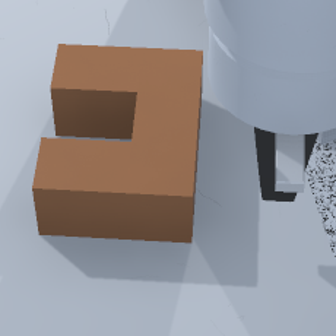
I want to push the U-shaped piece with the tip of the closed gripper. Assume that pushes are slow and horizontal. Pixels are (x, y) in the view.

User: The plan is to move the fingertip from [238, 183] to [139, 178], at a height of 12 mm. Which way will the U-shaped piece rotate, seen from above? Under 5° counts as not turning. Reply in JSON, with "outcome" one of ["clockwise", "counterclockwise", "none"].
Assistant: {"outcome": "clockwise"}

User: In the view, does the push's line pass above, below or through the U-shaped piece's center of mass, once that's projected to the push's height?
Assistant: Below it

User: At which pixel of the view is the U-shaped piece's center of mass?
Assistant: [130, 140]
